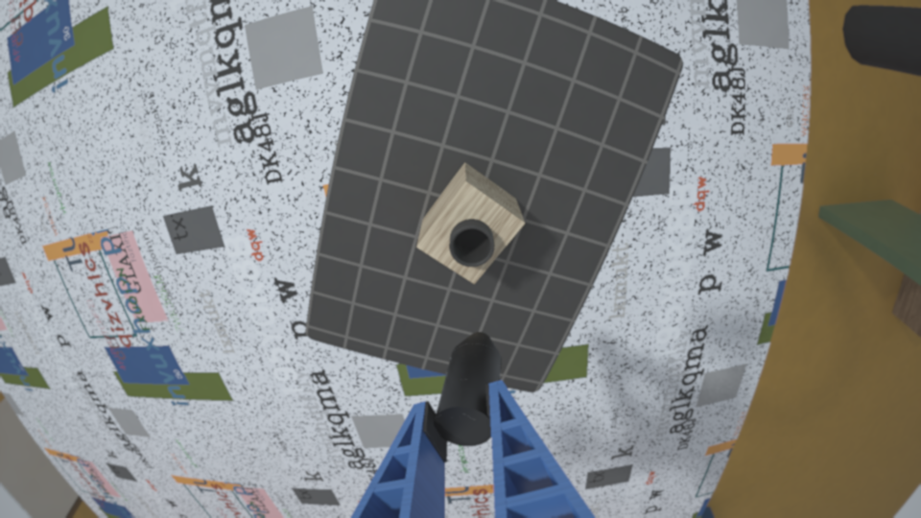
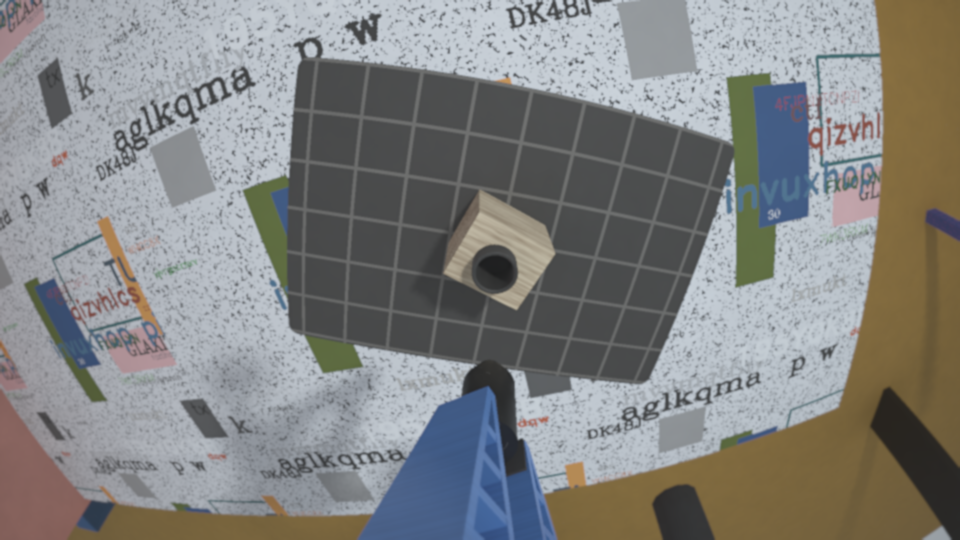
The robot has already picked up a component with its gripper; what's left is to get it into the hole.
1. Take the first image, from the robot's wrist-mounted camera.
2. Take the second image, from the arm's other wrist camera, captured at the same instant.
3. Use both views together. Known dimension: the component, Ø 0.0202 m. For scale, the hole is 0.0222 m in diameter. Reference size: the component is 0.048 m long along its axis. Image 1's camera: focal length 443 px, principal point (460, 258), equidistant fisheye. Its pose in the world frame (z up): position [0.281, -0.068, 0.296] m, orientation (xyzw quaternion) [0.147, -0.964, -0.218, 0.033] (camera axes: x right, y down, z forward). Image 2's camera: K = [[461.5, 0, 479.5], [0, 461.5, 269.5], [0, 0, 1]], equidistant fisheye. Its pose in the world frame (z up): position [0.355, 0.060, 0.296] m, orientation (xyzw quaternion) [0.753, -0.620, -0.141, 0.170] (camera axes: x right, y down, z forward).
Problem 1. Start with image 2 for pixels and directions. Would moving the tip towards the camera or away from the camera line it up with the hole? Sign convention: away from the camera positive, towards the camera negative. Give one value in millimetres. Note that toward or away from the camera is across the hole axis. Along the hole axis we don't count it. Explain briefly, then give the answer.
Image 2: tip at (489, 370), hole at (494, 273)
Image 1: tip at (479, 341), hole at (471, 247)
Let g be the gap along the axis, d the offset away from image 2's camera, and s the offset to the right in image 2
s ≈ -4.6 mm
In image 2 it looks 39.2 mm out along the axis: 0.44 g + 0.9 d + 0.02 s = 39.2
In image 1 it looks 1.1 mm across the axis (right is positive): 0.99 d + 0.12 s = 1.1
Solving: g = 85.9 mm, d = 1.7 mm
Answer: -1.7
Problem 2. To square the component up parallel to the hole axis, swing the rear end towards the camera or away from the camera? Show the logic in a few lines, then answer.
If it were straight, the component would be seen about 38° from end-on
It's seen about 30° from end-on
Its rear end leans 38 - 30 = 8° towards the camera, so its tip points away from the camera
Answer: Away
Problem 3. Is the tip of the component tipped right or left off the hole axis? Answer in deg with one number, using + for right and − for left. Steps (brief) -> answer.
Tip at (489, 370)
10 mm back along its center line: (488, 382)
If it were straight, that would be at (489, 385)
The difference has a component of 0.8 px left
At about 2.56 px/mm, that's 0.8 / 2.56 = 0.3 mm
Its rear end leans asin(0.3 / 10) = 2° that way, so its tip points right
Answer: 2
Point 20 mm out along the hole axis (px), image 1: (472, 262)
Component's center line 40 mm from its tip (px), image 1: (466, 410)
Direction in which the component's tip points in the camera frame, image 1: [0.15, -0.44, 0.88]
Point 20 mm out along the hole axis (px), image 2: (496, 290)
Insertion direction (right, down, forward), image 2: [0.00, -0.43, 0.90]
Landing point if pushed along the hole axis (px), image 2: (487, 276)
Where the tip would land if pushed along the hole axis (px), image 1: (474, 254)
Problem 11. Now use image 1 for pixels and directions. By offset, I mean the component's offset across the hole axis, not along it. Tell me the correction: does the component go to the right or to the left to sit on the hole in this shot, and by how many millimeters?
To the left, 1.1 millimeters
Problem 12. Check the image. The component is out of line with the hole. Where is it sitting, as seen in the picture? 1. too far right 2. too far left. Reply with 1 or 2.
1
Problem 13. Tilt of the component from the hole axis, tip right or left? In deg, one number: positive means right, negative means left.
8
